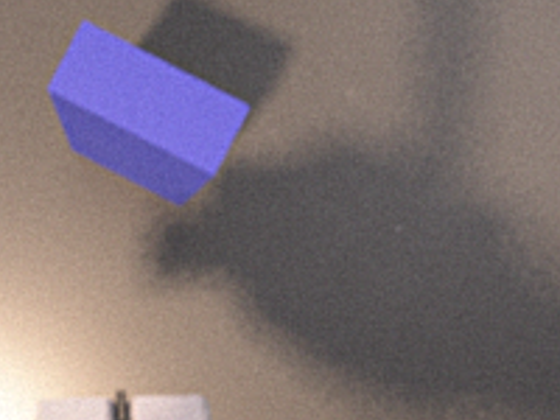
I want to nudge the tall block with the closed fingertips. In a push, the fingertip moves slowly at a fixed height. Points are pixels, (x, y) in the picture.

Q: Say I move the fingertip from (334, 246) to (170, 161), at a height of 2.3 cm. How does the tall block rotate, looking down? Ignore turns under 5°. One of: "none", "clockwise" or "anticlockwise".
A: none
